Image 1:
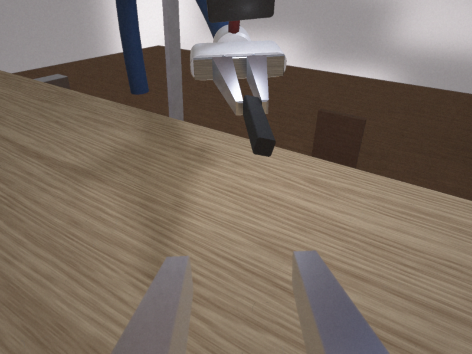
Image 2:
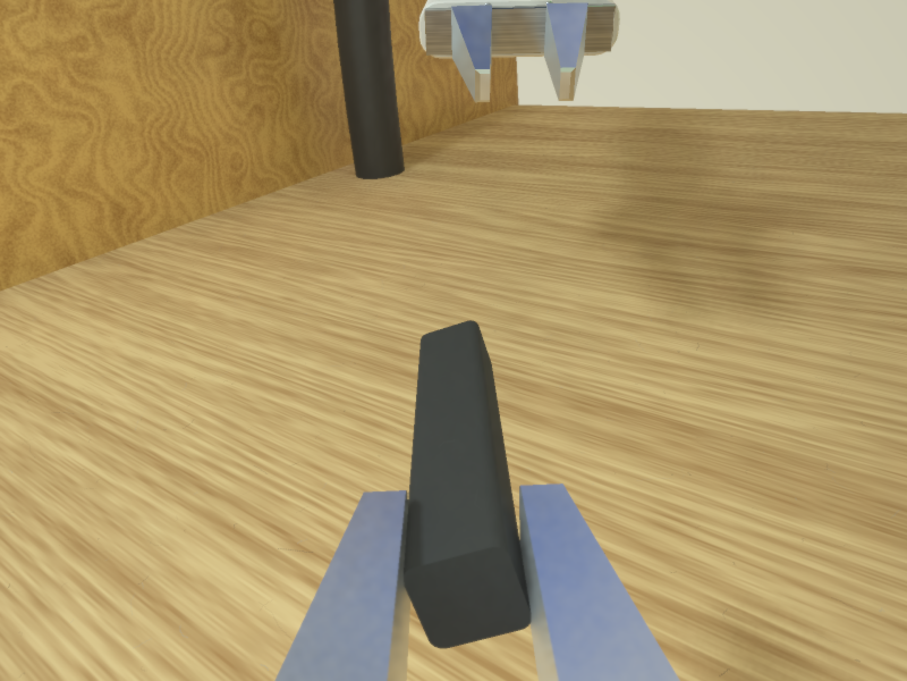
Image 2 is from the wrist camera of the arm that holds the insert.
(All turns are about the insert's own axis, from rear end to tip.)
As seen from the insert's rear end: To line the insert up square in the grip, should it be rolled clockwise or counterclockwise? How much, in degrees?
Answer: clockwise, 15.5°
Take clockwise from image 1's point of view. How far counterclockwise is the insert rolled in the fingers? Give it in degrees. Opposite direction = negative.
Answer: -15.5
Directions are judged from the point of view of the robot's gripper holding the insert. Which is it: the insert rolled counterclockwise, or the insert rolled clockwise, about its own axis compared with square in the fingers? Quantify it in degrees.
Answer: counterclockwise, 15.5°
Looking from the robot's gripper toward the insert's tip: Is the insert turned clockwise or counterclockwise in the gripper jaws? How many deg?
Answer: counterclockwise, 15.5°
